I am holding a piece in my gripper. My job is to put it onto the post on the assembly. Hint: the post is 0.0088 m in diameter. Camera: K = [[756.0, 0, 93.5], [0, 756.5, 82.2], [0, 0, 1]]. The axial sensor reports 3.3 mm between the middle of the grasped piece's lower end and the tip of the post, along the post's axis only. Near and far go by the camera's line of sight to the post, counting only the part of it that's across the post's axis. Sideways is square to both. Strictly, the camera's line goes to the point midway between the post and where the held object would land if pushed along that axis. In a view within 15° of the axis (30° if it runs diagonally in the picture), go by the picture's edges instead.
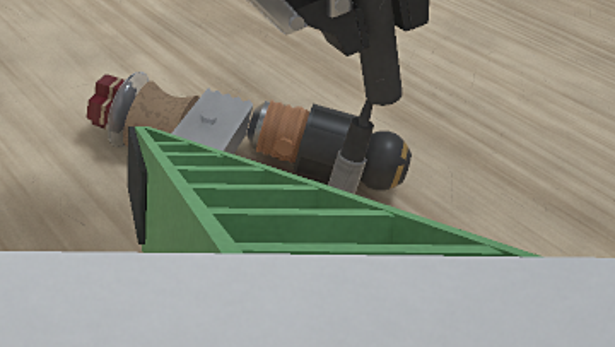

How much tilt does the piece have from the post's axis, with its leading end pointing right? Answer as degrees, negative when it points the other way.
19

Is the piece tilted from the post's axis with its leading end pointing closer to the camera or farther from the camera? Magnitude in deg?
Farther, 16 deg

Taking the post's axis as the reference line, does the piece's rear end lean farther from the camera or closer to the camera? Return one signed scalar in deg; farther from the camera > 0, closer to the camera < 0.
-16
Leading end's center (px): (384, 95)
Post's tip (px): (369, 100)
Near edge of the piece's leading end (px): (382, 106)
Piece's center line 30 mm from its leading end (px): (374, 25)
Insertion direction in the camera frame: [-0.09, 0.86, 0.49]
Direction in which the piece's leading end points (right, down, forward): [0.31, 0.78, 0.55]
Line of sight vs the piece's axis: 51 deg
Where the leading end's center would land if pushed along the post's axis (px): (381, 102)
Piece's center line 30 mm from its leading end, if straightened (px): (409, 17)
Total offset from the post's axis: 4.0 mm
